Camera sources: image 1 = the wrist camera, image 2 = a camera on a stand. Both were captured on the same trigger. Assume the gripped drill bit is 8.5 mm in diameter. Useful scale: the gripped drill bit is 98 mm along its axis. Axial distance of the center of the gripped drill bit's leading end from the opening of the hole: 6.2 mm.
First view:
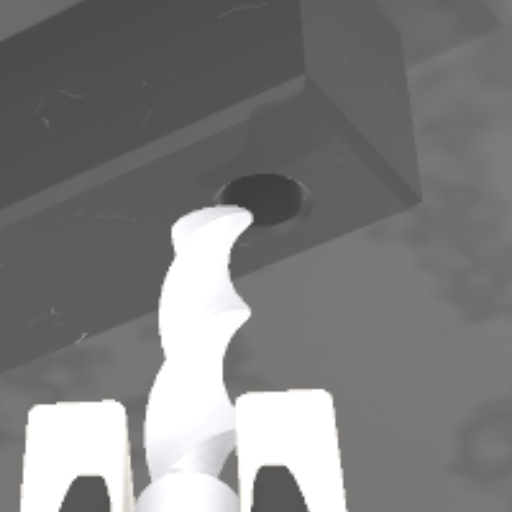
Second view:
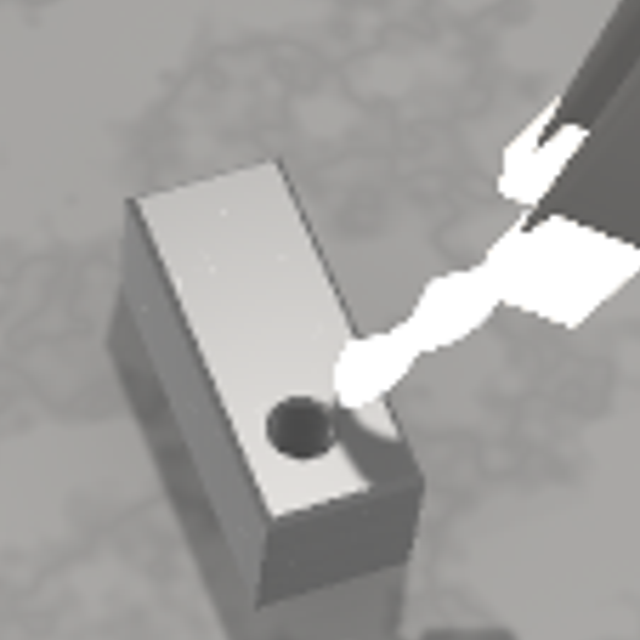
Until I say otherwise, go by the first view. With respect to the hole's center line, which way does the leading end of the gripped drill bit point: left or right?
right

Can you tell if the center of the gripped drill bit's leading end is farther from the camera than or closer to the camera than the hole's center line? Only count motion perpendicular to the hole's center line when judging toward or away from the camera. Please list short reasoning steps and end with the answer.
The first view: leading end at (211, 224), hole at (262, 206)
The second view: leading end at (347, 382), hole at (302, 428)
Let g be the gap along the axis, d the offset away from the first view's camera, and s the offset to the right in the first view
s ≈ -5.3 mm
In the first view it looks 1.5 mm out along the axis: 0.79 g + 0.61 d + 0.01 s = 1.5
In the second view it looks 5.5 mm across the axis (right is positive): -1.0 d - 0.02 s = 5.5
Solving: g = 6.1 mm, d = -5.4 mm
=> closer

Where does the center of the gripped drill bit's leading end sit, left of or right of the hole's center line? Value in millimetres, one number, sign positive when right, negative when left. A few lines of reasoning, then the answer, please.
Leading end at (211, 224), hole at (262, 206)
Gap along the axis ≈ 6.2 mm
Pushed straight in, it lands at (209, 177)
Its miss has a component of 50.9 px left
Scale that way ≈ 9.59 px/mm
Offset = 50.9 / 9.59 = 5.3 mm
=> -5.3

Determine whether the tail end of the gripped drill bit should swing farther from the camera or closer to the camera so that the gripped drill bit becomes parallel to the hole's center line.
farther
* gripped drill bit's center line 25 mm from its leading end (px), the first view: (203, 338)
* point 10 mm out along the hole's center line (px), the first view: (267, 283)
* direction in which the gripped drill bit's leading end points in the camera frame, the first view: [0.03, -0.45, 0.89]
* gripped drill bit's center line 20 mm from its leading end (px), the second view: (425, 324)
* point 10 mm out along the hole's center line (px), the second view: (307, 393)
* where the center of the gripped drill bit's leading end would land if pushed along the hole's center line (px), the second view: (343, 403)

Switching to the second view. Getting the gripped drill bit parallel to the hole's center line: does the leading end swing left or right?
right

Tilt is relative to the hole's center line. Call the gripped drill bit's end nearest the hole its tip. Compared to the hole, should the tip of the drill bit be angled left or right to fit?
Right.
